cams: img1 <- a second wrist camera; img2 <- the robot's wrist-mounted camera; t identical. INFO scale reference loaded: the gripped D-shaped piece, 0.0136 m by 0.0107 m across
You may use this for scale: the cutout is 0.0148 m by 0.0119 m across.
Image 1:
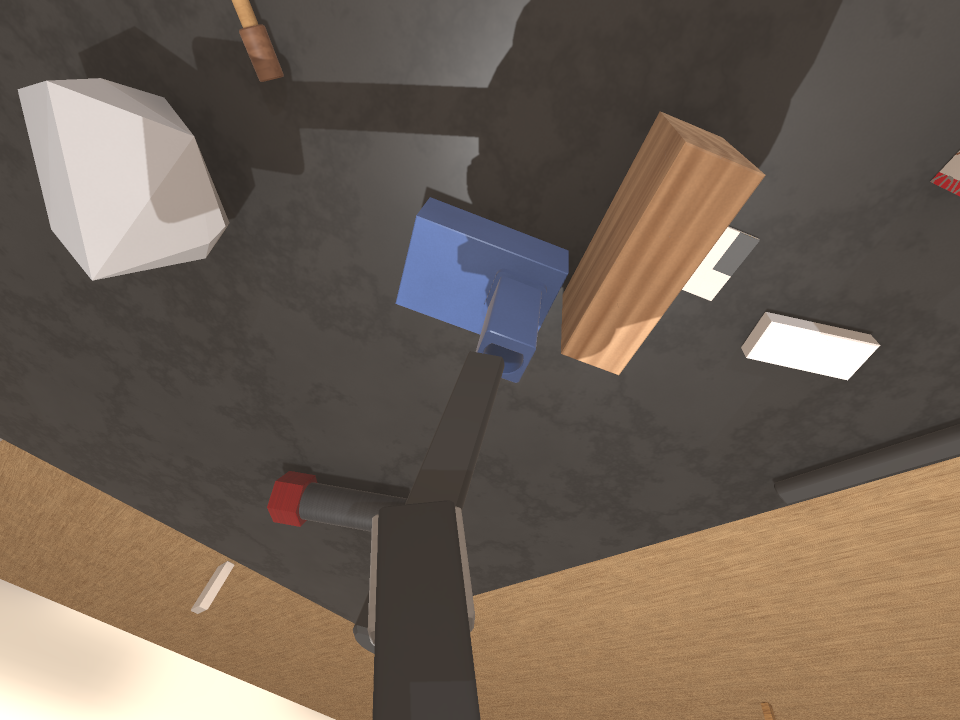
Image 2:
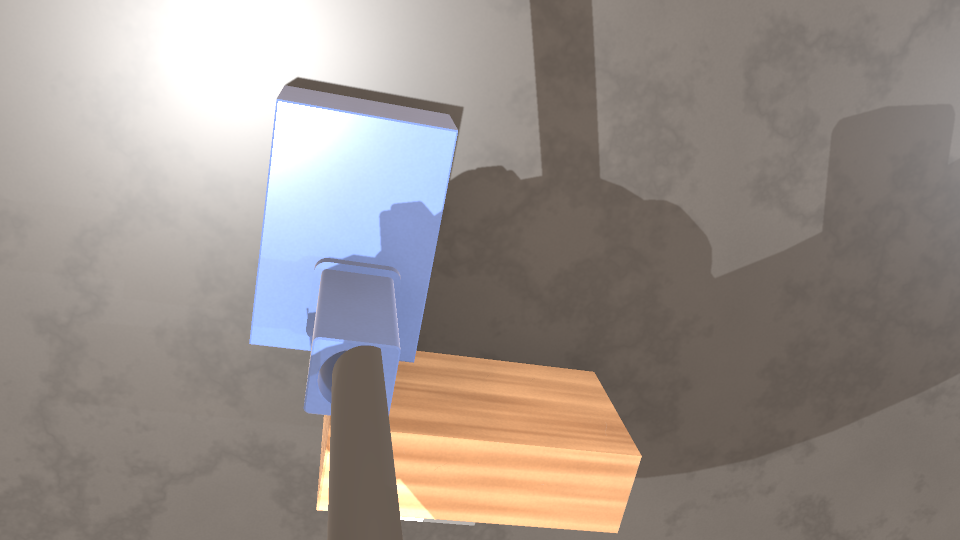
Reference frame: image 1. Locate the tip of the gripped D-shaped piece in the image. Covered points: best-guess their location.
(485, 361)
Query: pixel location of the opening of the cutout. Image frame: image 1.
(502, 358)
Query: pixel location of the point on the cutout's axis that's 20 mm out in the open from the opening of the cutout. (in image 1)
(495, 395)
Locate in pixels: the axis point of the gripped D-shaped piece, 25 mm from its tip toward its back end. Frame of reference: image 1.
(468, 409)
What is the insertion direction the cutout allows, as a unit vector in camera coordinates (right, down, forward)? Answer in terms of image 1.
[0.16, -0.61, 0.77]
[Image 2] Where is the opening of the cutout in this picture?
(351, 380)
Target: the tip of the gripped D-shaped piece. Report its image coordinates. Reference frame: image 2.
(365, 373)
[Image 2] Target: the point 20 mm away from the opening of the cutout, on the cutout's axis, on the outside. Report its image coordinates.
(350, 430)
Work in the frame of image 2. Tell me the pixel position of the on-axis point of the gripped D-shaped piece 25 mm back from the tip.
(368, 432)
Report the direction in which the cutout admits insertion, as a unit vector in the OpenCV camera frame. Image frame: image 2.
[-0.14, -0.36, 0.92]
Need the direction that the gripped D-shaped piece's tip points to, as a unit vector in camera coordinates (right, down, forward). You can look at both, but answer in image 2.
[-0.16, -0.30, 0.94]
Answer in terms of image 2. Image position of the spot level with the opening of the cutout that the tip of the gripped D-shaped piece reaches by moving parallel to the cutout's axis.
(364, 357)
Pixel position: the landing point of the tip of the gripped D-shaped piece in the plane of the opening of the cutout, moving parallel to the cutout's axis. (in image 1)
(488, 348)
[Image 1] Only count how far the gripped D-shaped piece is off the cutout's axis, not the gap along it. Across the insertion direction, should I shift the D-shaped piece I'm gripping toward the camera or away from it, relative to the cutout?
I should shift it away from the camera.
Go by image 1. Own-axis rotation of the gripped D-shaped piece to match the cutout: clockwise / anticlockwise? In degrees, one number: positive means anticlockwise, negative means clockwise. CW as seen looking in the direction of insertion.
-14.9
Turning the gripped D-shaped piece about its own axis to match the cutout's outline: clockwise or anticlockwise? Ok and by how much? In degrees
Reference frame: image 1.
Clockwise, 14.9°
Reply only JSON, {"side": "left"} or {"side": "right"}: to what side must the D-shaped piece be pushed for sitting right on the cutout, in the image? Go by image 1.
{"side": "right"}
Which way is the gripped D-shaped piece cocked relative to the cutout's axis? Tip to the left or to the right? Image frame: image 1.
Right
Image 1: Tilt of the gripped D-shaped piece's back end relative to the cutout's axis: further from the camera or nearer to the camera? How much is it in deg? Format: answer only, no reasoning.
Nearer, 1.3°
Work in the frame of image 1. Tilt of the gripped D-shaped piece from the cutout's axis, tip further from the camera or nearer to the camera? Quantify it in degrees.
Further, 1.3°
